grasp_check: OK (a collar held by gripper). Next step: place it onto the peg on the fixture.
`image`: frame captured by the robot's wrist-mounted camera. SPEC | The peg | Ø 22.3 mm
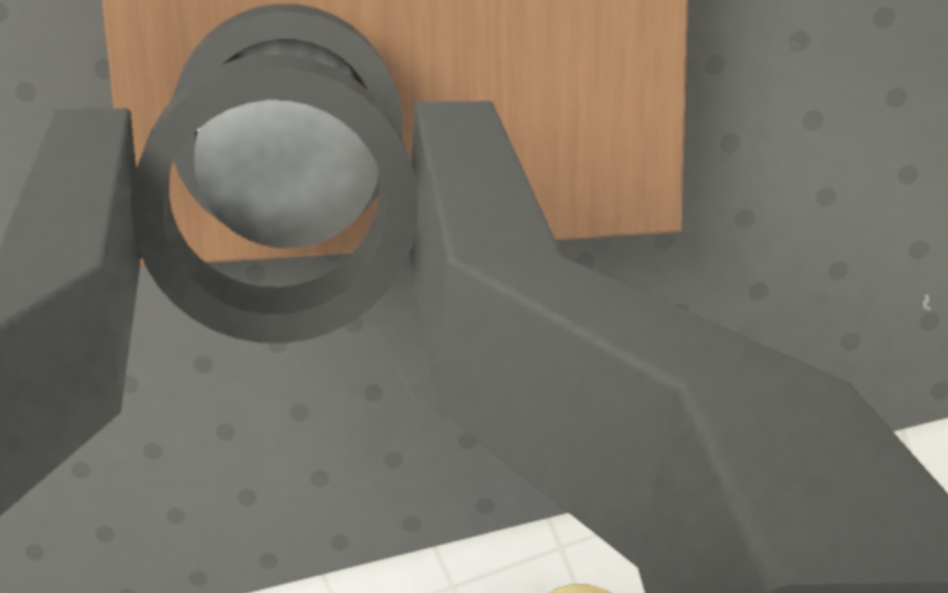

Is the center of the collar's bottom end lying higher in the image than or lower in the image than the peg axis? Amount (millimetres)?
lower, 1.5 mm

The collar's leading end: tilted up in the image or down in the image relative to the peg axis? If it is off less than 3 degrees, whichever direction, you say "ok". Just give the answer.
ok
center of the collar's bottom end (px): (274, 188)
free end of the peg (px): (287, 160)
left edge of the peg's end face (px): (194, 160)
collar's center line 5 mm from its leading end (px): (274, 200)
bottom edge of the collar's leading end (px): (273, 314)
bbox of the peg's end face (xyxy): [194, 68, 379, 248]
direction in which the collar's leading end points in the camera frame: [0.01, -0.28, 0.96]
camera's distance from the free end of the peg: 14.9 cm

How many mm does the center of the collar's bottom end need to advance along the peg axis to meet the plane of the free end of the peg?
Can't tell exactly when looking along the axis: roughly 3 to 19 mm. A side view would settle it.
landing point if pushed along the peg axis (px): (273, 172)
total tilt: 0 degrees
